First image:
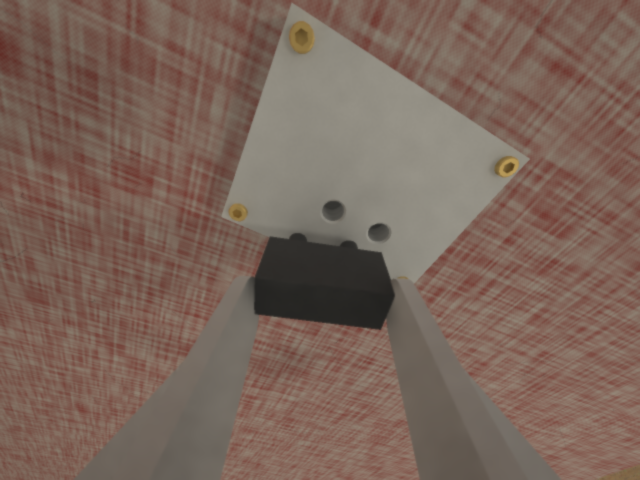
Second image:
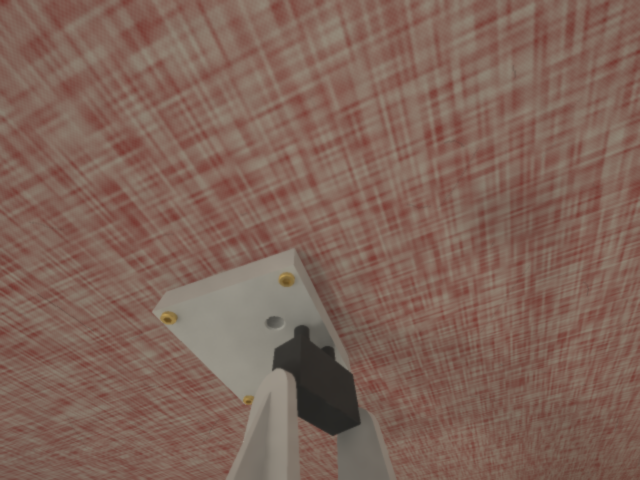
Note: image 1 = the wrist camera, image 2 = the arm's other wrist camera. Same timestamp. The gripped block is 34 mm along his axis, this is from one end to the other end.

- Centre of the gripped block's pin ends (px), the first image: (323, 243)
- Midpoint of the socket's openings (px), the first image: (356, 223)
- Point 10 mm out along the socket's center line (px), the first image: (359, 235)
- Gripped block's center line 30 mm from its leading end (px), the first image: (322, 296)
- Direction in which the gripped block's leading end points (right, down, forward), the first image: [0.02, -0.52, 0.85]
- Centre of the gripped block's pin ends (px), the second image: (314, 340)
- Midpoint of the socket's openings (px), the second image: (283, 336)
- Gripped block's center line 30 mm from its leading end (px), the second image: (317, 402)
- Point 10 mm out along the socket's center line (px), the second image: (282, 354)
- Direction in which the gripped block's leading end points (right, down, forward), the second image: [-0.05, -0.50, 0.86]
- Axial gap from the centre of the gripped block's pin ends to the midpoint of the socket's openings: 1.0 mm
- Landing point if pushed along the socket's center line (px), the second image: (314, 338)
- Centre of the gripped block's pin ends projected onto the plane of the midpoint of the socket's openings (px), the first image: (323, 242)
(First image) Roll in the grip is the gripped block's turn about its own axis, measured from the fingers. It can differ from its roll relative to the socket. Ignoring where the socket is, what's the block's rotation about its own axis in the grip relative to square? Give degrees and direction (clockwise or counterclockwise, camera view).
9° clockwise
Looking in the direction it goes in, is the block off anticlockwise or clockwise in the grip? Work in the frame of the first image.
clockwise
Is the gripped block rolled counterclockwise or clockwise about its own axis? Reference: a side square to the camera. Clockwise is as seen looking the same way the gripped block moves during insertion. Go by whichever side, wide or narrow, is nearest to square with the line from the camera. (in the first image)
Clockwise
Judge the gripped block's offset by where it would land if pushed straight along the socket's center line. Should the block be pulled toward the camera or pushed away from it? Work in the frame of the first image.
pulled
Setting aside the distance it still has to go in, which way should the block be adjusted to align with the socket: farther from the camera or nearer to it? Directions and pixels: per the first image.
Nearer
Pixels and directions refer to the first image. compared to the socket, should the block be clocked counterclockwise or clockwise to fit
clockwise
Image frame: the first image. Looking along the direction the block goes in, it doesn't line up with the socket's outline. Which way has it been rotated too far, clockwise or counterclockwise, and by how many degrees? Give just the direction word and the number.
counterclockwise 18
